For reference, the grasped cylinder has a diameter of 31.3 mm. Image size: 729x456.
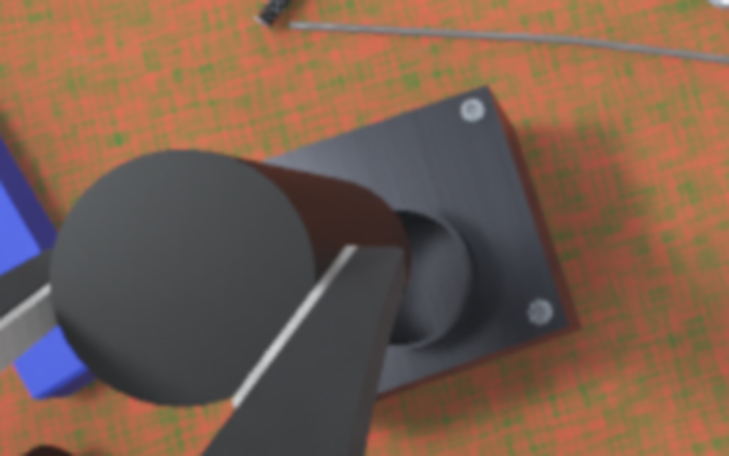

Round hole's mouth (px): x=398, y=277
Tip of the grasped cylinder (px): x=326, y=261
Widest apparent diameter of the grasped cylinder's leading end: 170 px
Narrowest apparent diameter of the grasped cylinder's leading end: 166 px
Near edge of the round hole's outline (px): x=463, y=294
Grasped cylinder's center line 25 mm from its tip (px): x=284, y=266
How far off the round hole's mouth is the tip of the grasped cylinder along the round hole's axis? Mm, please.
Can't tell exactly from nearly end-on: probably 33 to 57 mm. A side view would help.
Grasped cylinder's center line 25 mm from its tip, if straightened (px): x=275, y=248
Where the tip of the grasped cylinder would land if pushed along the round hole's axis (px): x=392, y=278
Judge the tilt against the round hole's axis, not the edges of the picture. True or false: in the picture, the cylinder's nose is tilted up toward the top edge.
True
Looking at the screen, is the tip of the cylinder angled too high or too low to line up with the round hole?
Too high
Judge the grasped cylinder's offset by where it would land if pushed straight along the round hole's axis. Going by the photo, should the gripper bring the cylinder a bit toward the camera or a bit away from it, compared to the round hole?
A bit toward the camera, 1.4 mm.
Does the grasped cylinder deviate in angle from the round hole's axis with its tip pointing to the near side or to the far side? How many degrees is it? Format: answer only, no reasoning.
5° to the far side
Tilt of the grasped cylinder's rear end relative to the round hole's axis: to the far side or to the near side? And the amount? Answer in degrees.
5° to the near side
